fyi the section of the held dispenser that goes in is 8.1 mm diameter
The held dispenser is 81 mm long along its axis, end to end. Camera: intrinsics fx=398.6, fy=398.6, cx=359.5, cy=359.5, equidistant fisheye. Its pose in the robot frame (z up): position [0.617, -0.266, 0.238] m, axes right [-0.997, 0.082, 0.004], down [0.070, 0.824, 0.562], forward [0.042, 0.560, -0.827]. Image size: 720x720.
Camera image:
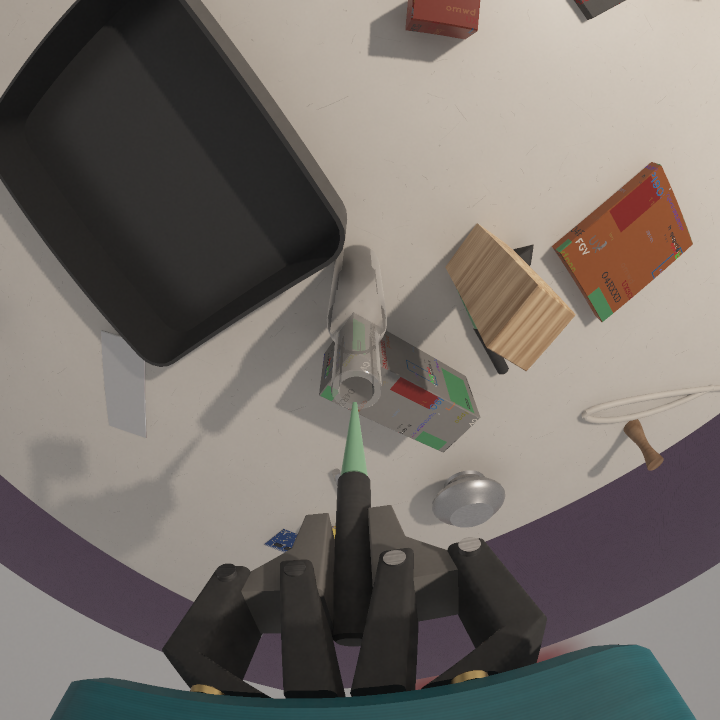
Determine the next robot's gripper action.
It's lined up and straight, so slide it straight in.

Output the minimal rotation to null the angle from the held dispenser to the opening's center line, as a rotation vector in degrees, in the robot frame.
[0, 0, 0]

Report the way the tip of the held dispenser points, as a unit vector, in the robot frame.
[0.00, 0.00, -1.00]
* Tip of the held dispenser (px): [354, 403]
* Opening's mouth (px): [356, 390]
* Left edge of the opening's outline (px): [338, 390]
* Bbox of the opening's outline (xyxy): [338, 376, 374, 404]
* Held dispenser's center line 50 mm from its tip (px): [353, 527]
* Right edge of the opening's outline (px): [374, 391]
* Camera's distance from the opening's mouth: 14.4 cm
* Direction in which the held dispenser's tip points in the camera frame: [0.00, -0.56, 0.83]
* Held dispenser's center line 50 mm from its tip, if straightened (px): [353, 527]
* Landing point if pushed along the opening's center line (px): [354, 391]
